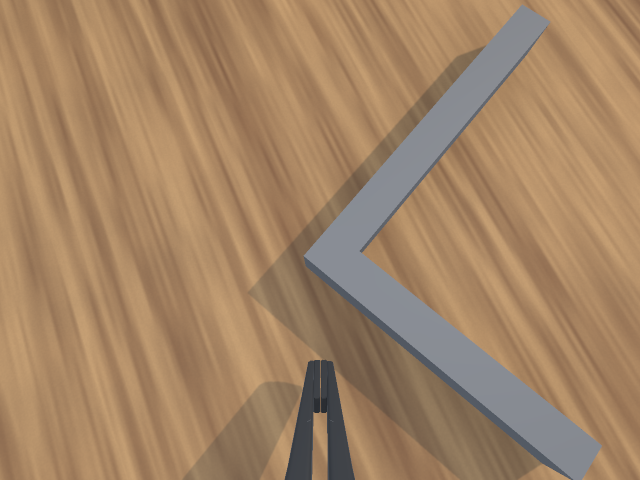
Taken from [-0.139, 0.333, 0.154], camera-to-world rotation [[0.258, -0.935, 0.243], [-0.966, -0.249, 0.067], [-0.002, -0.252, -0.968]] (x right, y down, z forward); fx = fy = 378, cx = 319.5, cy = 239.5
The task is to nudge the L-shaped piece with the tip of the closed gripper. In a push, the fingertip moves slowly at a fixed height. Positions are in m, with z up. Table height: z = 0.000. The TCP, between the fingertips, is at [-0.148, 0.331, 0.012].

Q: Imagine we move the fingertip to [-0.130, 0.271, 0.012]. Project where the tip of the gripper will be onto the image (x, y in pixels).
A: [494, 360]

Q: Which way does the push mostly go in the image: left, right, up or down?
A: right

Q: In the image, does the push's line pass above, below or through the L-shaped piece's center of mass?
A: Below it

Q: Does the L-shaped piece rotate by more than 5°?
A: Yes.
